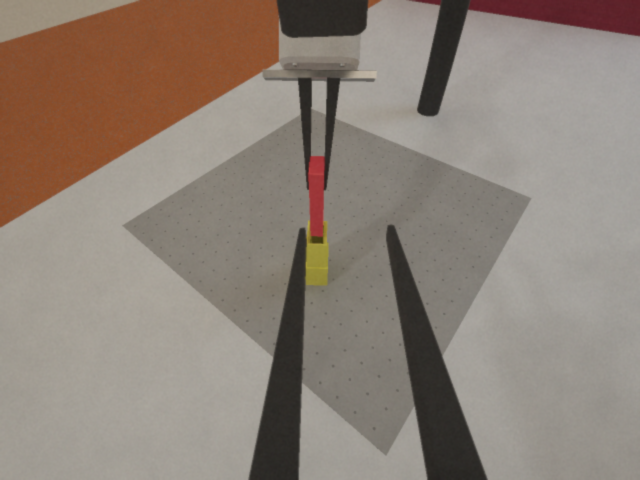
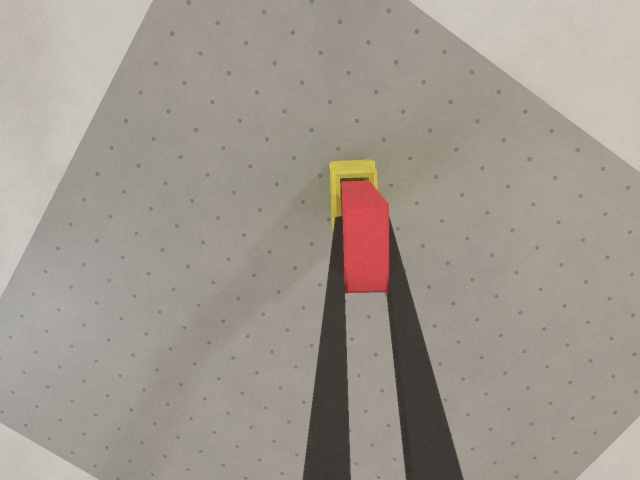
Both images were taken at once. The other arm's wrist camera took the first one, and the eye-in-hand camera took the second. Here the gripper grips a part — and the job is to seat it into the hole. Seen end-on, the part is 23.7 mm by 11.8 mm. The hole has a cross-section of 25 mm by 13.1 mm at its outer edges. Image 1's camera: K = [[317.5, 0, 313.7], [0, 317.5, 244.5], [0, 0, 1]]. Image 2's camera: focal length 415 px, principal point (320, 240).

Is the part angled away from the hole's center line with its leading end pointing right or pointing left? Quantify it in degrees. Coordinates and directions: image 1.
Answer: 0°
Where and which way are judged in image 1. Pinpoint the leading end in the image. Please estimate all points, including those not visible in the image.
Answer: (317, 227)
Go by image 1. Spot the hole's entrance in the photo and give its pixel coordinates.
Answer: (317, 232)
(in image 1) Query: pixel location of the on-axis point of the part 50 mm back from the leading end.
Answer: (316, 188)
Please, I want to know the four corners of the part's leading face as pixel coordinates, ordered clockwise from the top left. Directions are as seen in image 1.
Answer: (312, 219), (322, 219), (321, 236), (311, 235)
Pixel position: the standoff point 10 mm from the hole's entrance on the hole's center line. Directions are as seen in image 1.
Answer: (317, 225)
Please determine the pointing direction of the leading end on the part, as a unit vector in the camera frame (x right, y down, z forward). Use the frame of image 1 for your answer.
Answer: [0.01, 0.63, 0.78]
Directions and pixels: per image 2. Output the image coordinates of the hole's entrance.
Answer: (355, 205)
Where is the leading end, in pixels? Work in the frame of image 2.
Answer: (355, 208)
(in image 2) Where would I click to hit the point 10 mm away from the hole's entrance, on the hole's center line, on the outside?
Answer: (356, 209)
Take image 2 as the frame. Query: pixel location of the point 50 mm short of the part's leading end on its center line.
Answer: (361, 231)
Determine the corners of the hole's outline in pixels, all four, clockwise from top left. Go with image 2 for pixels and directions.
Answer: (340, 178), (369, 177), (370, 232), (341, 233)
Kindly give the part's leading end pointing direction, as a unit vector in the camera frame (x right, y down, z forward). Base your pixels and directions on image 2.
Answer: [0.05, -0.22, 0.97]
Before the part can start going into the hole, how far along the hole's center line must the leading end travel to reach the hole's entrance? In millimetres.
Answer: 7.4 mm
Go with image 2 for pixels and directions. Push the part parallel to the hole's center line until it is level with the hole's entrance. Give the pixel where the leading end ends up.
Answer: (355, 205)
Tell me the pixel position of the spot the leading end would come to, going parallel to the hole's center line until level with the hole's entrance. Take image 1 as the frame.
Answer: (317, 232)
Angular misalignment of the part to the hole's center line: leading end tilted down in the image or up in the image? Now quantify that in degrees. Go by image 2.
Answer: 0°
